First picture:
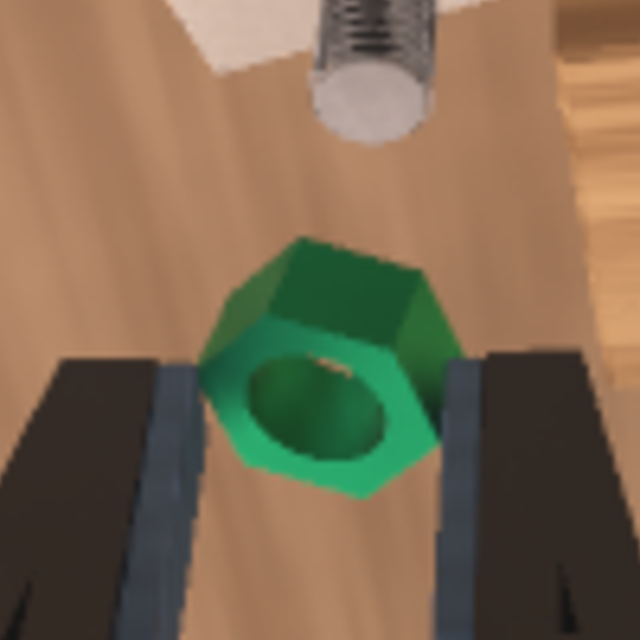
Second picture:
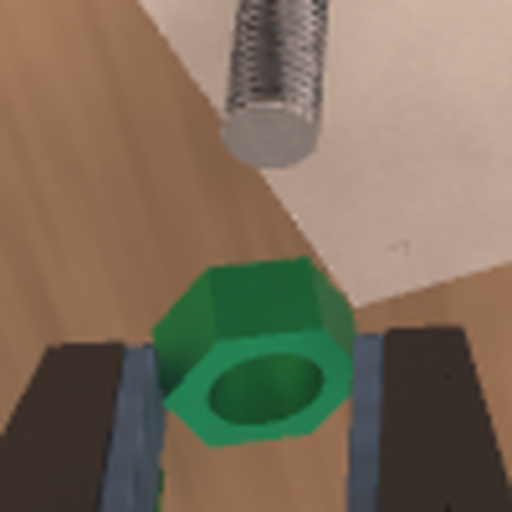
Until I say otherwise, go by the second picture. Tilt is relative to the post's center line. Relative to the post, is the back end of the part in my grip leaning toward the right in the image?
Yes
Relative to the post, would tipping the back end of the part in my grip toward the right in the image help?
No
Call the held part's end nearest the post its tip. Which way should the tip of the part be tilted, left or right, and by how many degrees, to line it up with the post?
Right, 13 degrees
